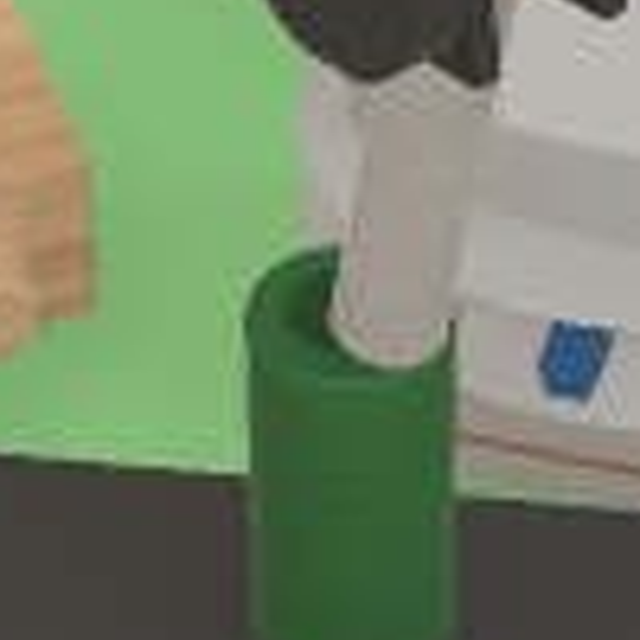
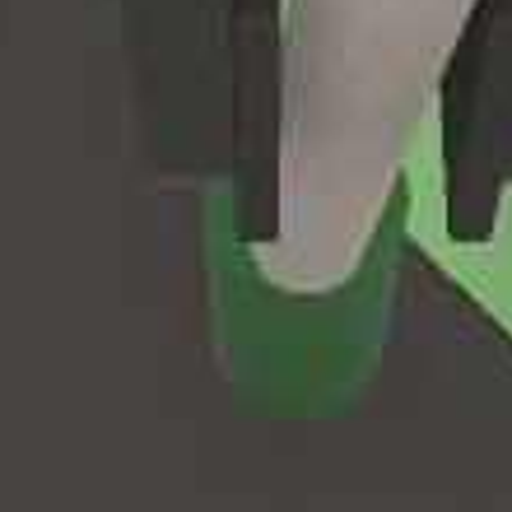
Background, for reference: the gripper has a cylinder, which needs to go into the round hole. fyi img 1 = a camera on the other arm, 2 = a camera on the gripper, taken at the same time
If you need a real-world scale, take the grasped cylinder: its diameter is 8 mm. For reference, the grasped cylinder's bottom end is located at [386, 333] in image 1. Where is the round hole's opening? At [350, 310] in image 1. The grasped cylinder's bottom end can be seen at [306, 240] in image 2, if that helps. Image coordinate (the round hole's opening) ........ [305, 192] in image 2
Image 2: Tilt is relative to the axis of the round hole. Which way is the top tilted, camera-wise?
Toward the camera.
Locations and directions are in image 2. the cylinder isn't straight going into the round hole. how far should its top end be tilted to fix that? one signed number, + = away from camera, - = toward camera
+9°
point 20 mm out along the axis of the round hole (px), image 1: [348, 83]
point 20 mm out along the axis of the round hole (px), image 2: [313, 55]
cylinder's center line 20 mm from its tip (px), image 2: [330, 157]
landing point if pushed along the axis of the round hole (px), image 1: [386, 340]
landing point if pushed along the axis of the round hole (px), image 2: [305, 243]
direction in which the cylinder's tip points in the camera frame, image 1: [-0.12, 0.72, 0.68]
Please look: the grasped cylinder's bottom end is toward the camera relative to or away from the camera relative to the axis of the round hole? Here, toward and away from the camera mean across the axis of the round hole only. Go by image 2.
toward
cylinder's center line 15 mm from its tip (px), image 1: [417, 179]
